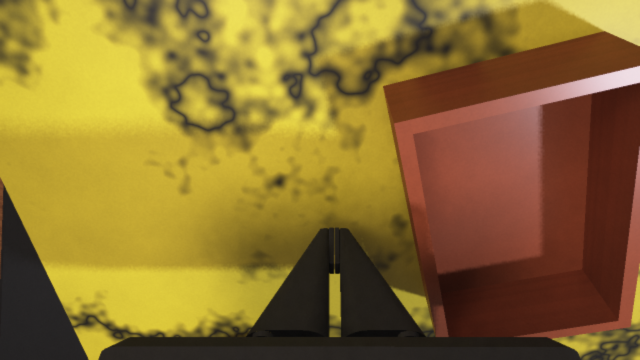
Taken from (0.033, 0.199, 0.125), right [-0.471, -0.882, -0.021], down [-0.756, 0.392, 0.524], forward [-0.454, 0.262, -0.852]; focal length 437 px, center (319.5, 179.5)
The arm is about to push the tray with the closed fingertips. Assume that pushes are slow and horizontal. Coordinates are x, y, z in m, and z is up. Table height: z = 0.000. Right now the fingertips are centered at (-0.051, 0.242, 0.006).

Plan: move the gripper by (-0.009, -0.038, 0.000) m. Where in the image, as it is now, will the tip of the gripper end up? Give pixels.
(450, 210)

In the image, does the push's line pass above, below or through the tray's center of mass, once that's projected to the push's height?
Through it

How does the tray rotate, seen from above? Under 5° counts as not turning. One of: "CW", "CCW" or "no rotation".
no rotation

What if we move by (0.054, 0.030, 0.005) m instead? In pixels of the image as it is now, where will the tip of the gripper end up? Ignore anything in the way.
(159, 151)
